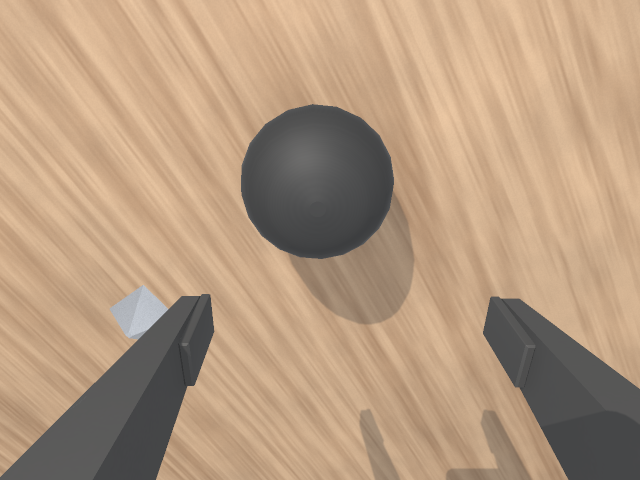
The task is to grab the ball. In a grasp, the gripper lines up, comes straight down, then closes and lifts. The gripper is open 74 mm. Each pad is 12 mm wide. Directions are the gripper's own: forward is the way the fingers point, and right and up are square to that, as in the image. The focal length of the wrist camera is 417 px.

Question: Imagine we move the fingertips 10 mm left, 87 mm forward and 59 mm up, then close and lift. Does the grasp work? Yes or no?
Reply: No

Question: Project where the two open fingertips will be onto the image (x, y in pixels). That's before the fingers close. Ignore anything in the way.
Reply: (223, 65) and (406, 68)

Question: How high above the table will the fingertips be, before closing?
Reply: 39 mm

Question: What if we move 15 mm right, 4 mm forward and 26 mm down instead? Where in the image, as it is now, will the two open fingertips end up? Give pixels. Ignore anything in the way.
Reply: (272, 377) and (514, 379)

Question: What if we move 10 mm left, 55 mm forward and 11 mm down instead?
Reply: (221, 257) and (405, 259)

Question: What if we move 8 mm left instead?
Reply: (181, 312) and (455, 314)

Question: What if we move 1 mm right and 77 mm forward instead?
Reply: (255, 213) and (423, 214)

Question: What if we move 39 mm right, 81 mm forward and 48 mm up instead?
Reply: (343, 98) and (526, 101)

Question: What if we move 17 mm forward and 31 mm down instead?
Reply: (232, 362) and (450, 363)

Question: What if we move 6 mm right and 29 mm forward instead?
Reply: (251, 263) and (472, 265)
